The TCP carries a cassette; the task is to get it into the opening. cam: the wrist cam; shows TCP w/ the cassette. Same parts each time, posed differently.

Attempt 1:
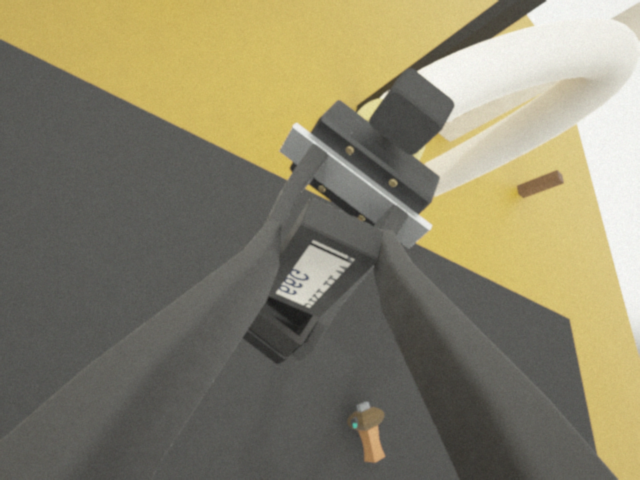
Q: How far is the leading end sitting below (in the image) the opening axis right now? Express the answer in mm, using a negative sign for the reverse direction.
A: -2
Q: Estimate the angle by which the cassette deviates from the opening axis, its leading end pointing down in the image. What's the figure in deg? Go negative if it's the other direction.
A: 3

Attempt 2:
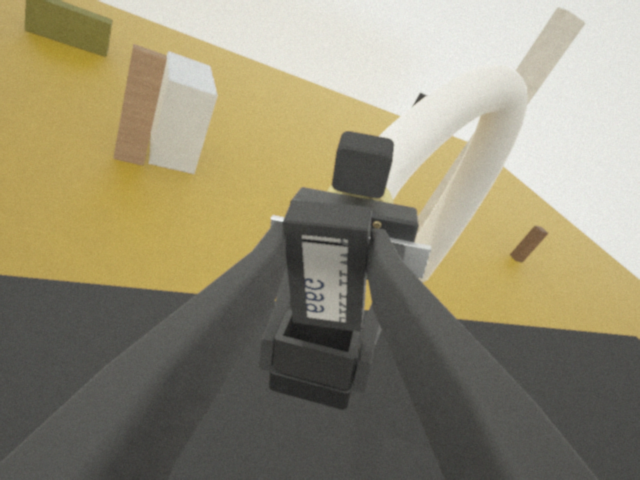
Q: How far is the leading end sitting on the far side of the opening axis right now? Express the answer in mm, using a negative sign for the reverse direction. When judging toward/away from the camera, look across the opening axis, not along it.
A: -1
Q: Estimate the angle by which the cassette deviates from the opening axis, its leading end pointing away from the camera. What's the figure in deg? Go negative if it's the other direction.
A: 8

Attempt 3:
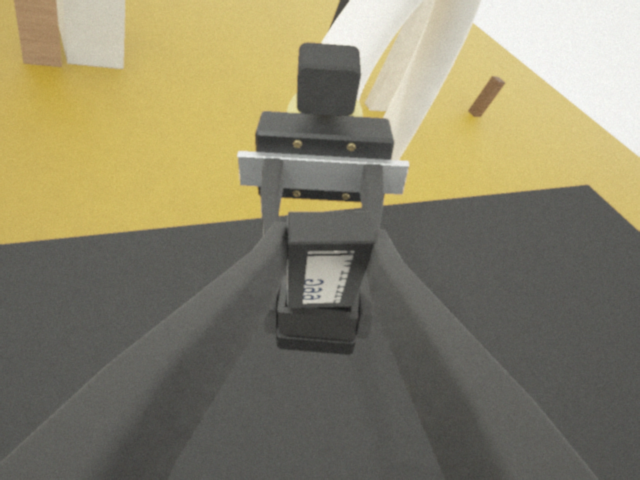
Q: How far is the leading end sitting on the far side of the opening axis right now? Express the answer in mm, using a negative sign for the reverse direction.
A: 0
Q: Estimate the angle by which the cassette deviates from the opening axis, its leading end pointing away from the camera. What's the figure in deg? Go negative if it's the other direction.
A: 8

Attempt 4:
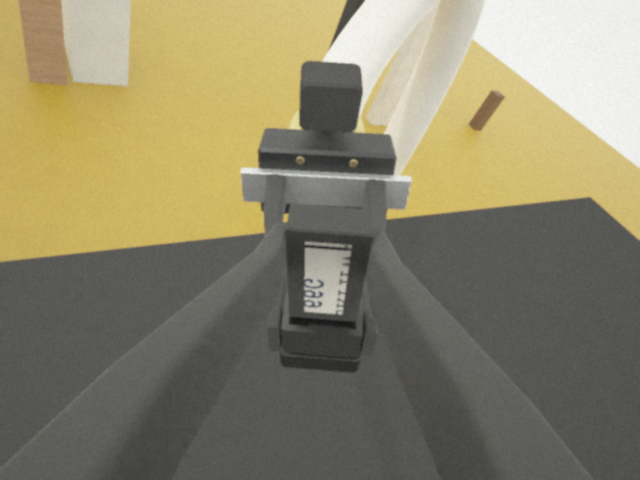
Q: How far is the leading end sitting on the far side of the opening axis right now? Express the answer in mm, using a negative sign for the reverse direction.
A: 0
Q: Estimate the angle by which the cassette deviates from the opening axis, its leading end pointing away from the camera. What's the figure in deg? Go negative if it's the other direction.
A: 0

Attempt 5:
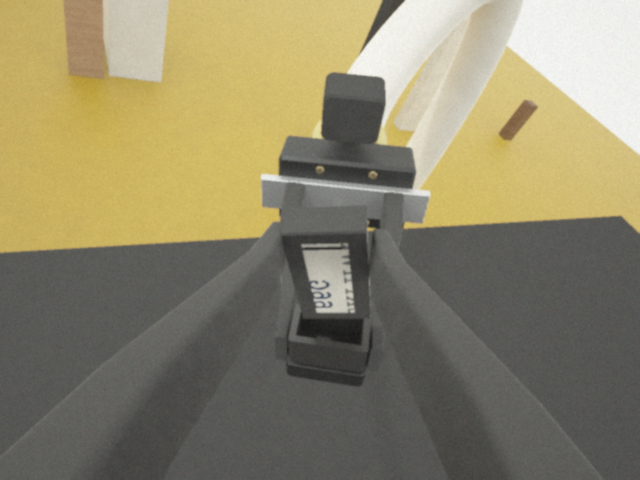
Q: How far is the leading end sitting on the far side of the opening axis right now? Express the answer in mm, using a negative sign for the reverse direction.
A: 4
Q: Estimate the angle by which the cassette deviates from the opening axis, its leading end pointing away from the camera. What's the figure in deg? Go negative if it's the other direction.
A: 1

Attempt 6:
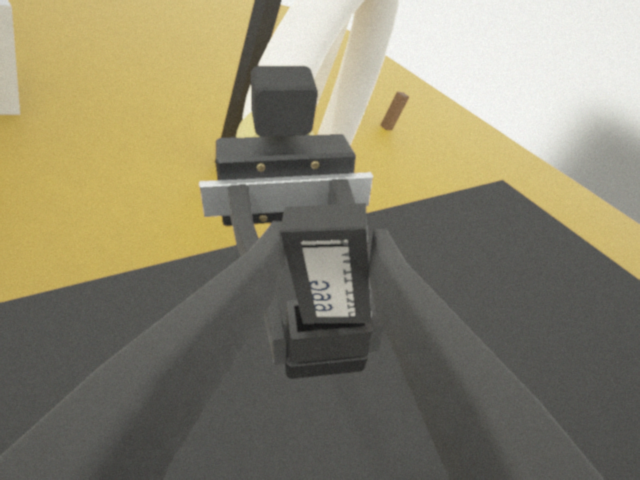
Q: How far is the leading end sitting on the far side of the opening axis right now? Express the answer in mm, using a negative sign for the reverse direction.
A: 1
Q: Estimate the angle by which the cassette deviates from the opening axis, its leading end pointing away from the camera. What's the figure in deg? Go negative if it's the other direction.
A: 0

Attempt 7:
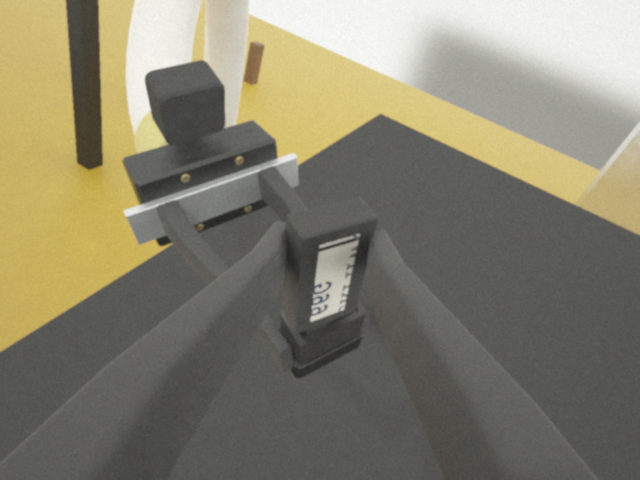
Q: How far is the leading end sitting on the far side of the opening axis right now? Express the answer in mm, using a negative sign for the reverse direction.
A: -5
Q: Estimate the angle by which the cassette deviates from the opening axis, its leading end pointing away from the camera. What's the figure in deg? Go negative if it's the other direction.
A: -7

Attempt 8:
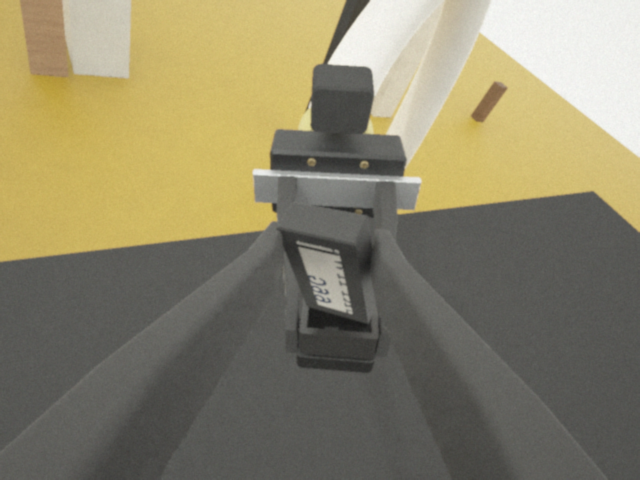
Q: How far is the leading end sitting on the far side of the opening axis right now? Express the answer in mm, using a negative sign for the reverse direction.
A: 0
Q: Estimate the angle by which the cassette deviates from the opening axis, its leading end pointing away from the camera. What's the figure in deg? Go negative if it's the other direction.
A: 4
